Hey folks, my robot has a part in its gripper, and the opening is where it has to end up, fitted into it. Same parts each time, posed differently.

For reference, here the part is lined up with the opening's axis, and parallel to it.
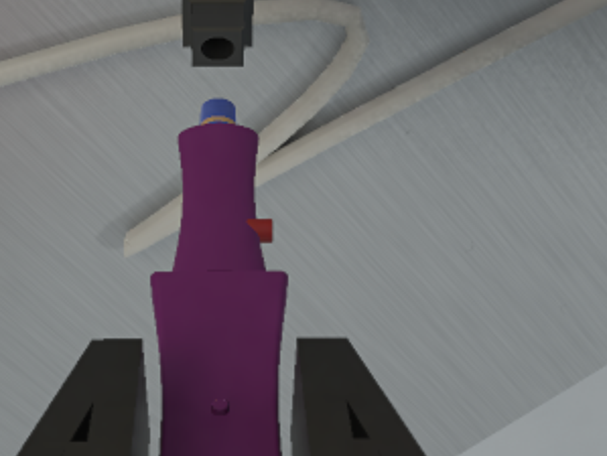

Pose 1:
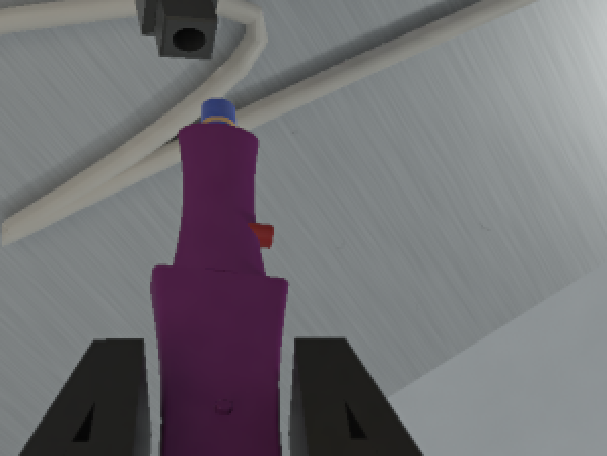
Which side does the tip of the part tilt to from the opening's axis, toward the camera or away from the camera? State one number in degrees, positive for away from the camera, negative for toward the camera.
3
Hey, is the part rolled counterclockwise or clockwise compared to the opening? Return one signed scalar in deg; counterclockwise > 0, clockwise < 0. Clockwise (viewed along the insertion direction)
1
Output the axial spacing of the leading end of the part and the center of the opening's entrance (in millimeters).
15 mm

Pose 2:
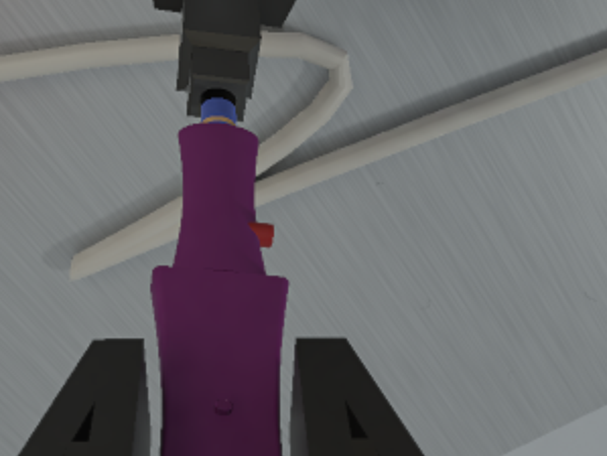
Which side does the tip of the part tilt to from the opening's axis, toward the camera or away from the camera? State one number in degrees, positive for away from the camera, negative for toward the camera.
0
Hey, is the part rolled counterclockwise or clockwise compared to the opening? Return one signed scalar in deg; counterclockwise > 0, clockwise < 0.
0
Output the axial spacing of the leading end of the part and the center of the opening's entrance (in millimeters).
2 mm

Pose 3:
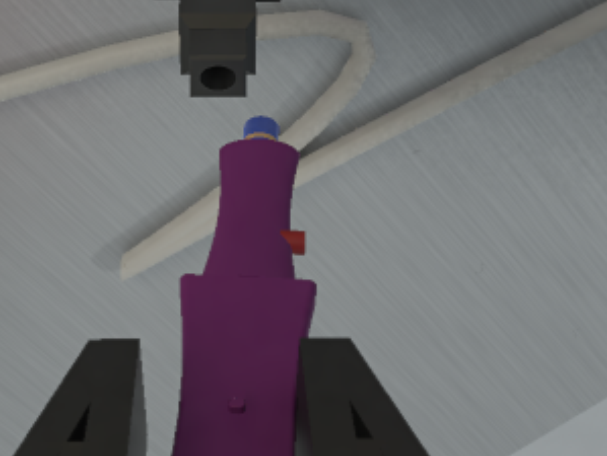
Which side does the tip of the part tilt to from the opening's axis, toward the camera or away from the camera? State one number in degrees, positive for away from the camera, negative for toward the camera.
3
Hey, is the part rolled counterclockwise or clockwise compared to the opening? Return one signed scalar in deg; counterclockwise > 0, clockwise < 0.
0
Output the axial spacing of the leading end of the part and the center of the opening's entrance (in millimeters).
5 mm

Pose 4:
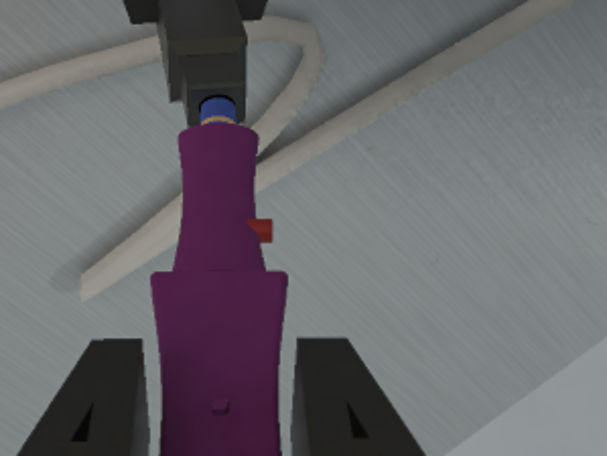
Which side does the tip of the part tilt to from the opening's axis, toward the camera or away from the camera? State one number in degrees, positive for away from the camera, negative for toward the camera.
2
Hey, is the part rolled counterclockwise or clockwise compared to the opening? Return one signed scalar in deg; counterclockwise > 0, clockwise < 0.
0
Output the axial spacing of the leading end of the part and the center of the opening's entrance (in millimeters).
0 mm

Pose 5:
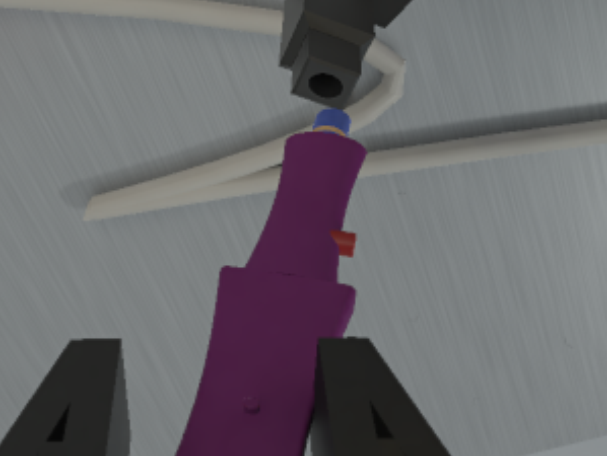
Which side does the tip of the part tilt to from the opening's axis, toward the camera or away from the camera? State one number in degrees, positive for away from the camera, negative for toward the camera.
3
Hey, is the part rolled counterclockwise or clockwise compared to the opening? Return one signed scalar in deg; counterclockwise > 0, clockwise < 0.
19
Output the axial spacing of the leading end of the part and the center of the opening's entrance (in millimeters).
7 mm

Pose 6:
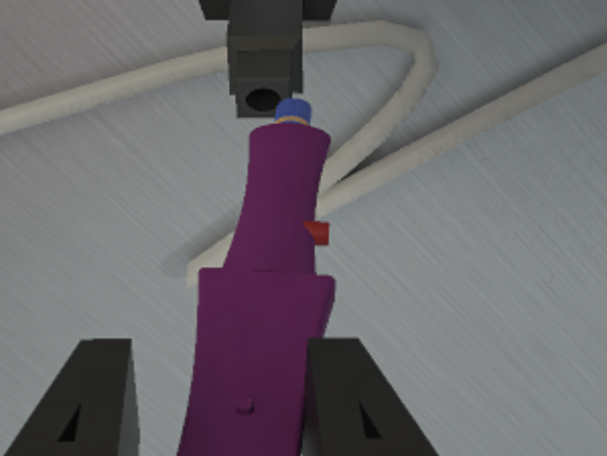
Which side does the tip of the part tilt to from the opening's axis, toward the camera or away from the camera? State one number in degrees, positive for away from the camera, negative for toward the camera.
0
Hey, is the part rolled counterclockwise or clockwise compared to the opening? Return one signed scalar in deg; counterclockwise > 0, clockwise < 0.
-1
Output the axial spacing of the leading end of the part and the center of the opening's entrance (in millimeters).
6 mm

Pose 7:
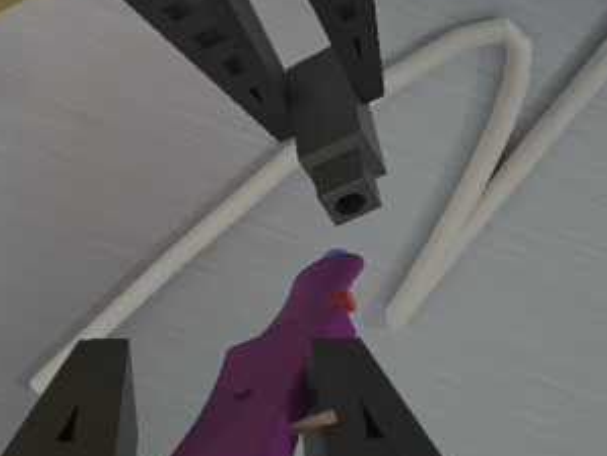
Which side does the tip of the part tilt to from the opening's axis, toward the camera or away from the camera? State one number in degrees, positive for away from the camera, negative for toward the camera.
28
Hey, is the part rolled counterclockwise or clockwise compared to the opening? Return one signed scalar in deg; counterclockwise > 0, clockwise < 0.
0
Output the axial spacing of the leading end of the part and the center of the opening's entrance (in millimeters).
12 mm
